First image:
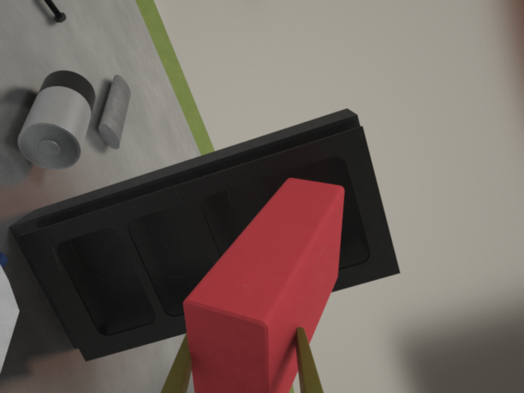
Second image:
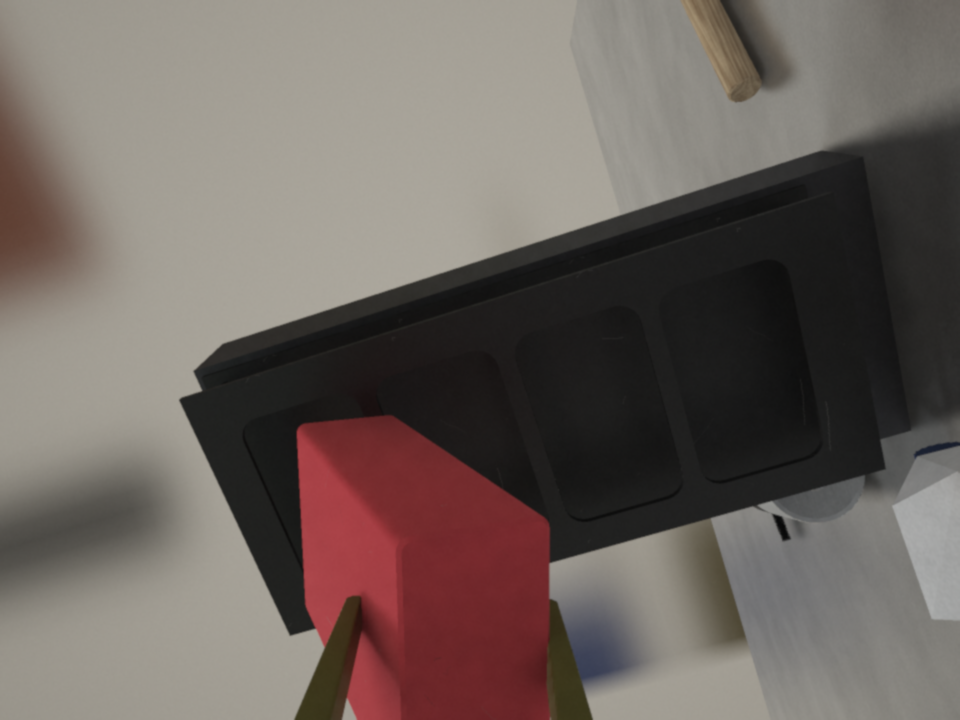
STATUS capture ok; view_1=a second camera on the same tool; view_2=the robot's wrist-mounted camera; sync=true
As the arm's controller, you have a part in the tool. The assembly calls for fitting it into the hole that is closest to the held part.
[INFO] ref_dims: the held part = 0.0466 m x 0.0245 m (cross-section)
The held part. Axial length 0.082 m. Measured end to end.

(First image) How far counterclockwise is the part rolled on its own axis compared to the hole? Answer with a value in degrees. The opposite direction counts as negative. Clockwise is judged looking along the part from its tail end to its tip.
-19

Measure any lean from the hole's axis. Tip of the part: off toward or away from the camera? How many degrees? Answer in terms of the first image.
Toward, 2°

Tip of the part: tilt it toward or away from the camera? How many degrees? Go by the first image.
Away, 2°

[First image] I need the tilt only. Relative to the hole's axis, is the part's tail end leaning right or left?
Left

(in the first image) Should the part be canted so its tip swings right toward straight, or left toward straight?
Left
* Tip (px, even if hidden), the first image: (313, 229)
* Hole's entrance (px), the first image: (324, 219)
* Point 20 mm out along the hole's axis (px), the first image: (331, 236)
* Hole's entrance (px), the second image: (332, 498)
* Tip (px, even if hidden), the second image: (351, 512)
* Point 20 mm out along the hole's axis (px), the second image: (317, 539)
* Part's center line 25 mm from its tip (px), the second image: (378, 546)
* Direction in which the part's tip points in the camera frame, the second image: [-0.38, -0.13, 0.92]
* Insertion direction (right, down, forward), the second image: [0.01, -0.31, 0.95]
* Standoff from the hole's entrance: 9.4 mm
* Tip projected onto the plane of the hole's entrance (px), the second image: (356, 494)
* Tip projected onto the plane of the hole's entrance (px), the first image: (311, 221)

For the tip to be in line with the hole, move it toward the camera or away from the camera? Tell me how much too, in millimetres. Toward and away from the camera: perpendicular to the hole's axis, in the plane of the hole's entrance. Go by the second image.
3.3 mm away

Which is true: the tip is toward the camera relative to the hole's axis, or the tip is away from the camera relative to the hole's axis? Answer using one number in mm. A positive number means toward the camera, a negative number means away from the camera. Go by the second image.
3.3
